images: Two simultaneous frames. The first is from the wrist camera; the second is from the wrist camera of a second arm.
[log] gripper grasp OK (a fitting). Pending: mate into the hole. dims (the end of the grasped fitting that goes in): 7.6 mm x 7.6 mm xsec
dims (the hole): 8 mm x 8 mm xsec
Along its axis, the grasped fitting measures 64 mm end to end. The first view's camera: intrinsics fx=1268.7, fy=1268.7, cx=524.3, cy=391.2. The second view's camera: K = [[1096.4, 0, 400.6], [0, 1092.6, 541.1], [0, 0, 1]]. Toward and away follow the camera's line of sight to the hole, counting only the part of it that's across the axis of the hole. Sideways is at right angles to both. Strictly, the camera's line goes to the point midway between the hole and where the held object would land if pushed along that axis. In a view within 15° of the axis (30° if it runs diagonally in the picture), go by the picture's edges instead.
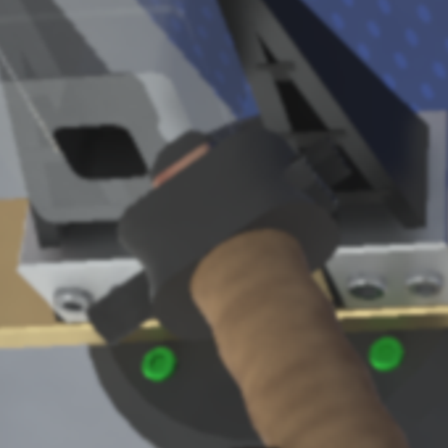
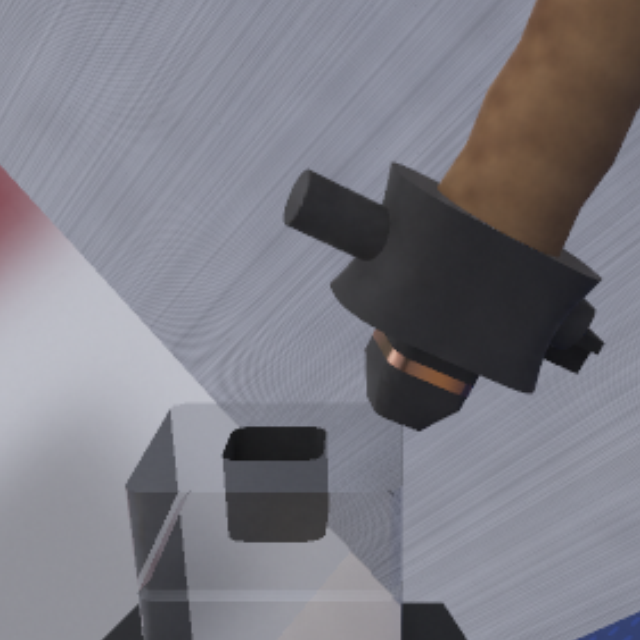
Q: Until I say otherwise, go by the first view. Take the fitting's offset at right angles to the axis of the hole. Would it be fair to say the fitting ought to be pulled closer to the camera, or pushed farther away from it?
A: pushed

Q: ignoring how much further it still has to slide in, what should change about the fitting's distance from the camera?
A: make it farther

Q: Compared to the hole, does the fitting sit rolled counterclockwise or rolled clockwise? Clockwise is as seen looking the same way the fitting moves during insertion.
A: Counterclockwise

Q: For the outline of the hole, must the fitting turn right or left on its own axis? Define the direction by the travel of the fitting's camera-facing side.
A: Right

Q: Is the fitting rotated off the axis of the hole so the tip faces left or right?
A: Left

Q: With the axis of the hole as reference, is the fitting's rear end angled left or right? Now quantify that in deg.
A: Right, 24.4 deg

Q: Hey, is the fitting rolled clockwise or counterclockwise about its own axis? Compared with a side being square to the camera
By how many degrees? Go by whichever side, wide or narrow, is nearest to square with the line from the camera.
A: Counterclockwise, 13.6 deg

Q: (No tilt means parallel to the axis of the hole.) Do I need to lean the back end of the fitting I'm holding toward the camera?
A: No.

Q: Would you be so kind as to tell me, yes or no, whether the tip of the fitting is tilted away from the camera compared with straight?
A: Yes
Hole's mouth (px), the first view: (101, 153)
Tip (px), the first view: (186, 152)
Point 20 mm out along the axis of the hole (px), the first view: (62, 316)
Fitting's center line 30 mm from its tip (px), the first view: (299, 374)
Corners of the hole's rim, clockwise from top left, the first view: (46, 127), (125, 122), (153, 177), (78, 181)
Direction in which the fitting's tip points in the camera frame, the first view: [-0.46, -0.73, 0.50]
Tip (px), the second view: (393, 412)
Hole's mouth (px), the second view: (275, 443)
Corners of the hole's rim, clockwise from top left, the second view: (233, 426), (327, 426), (321, 461), (219, 461)
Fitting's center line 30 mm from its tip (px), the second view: (587, 61)
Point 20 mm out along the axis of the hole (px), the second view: (262, 189)
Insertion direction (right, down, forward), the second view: [0.00, 0.90, 0.43]
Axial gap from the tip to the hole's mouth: 0.21 cm
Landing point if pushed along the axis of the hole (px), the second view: (393, 436)
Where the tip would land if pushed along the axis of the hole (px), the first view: (189, 136)
